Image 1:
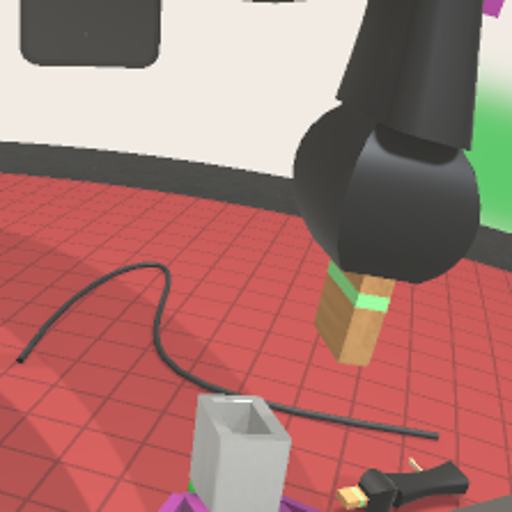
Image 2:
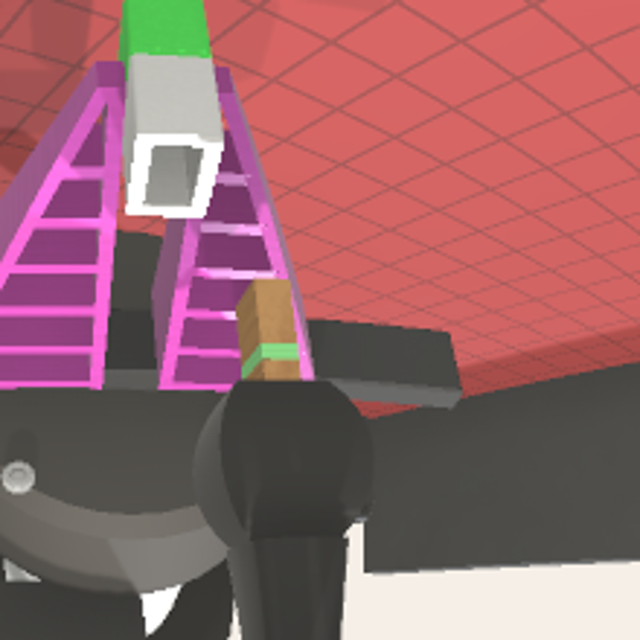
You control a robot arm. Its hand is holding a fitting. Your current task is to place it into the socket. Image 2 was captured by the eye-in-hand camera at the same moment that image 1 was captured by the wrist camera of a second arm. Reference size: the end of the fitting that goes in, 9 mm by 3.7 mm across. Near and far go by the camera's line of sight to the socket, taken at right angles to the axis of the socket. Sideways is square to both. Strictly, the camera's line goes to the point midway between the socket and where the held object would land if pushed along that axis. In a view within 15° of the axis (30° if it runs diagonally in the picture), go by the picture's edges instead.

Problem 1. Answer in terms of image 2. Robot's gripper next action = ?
Swing the fitting's rear end 12° toward the viewer, pivoting on its leading end. Move the fitting 8 mm to the left and 7 mm toward the viewer. Then slide it straight in.
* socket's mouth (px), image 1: [242, 415]
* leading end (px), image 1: [339, 345]
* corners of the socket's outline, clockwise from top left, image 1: [214, 399], [251, 400], [273, 434], [233, 432]
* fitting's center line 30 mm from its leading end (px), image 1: [407, 87]
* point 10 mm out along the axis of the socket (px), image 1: [252, 337]
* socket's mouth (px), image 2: [173, 177]
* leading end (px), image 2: [261, 292]
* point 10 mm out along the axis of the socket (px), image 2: [180, 254]
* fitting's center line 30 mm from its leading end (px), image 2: [286, 580]
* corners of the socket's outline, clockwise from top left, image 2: [154, 145], [204, 148], [190, 207], [144, 205]
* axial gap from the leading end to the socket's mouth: 11 mm
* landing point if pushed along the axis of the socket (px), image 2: [250, 208]
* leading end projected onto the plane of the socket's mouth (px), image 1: [324, 434]
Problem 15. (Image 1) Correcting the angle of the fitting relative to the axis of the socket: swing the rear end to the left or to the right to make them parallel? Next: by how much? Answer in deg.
left, 7°
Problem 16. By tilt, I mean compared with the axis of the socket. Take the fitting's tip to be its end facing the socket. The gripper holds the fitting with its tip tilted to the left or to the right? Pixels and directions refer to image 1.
The tip is tilted to the left.
